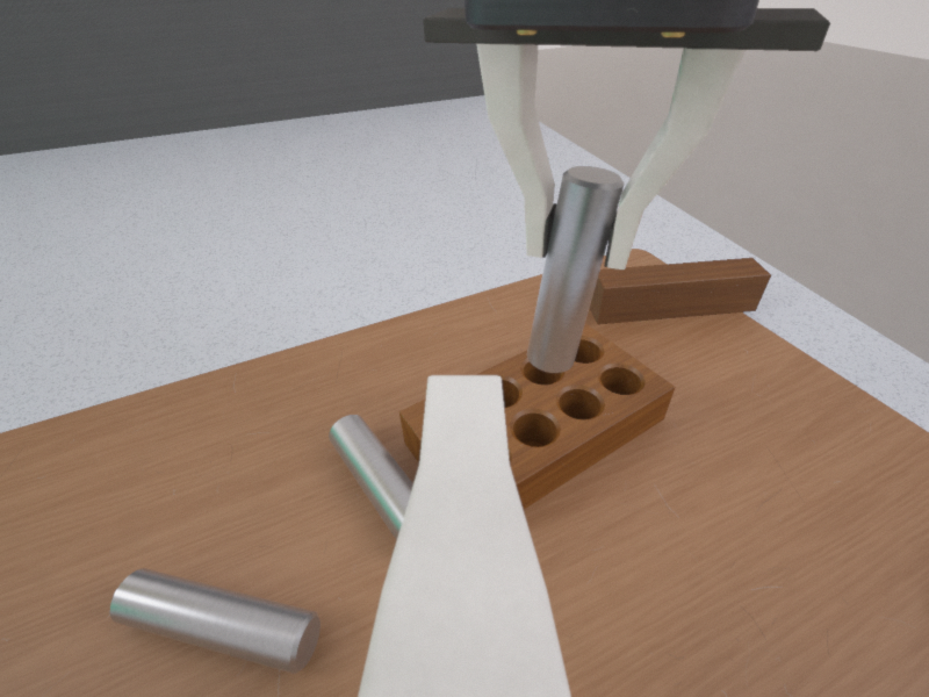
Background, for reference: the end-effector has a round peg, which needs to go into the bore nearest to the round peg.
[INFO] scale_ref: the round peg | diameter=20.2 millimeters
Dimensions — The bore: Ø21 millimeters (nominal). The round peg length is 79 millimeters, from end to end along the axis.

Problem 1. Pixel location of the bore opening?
(535, 427)
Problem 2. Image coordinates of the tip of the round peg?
(549, 359)
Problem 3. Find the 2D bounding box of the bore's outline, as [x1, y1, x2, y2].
[513, 410, 557, 444]
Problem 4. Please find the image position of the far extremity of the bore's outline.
(536, 411)
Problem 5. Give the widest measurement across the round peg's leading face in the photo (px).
41
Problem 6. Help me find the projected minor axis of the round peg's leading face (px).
25
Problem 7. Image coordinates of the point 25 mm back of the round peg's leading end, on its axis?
(561, 311)
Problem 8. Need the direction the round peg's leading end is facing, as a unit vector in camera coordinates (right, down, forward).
[-0.08, 0.79, 0.61]
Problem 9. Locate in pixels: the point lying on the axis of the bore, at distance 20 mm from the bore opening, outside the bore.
(537, 398)
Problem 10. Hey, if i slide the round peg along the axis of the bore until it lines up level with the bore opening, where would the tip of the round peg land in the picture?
(542, 423)
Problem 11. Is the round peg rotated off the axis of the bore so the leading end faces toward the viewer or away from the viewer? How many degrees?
4 degrees toward
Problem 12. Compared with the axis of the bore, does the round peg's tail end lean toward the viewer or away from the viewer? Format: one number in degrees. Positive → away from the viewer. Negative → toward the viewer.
+4
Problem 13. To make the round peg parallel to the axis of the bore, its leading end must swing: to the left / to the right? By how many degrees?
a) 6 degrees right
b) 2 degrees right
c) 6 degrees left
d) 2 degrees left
a
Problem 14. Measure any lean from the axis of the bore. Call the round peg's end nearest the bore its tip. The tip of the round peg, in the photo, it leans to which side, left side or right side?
left
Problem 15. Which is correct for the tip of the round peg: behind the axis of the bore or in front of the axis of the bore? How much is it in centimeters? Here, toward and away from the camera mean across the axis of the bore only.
0.32 cm behind
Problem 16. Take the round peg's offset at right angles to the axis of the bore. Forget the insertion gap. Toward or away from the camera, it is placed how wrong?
Too far away from the camera
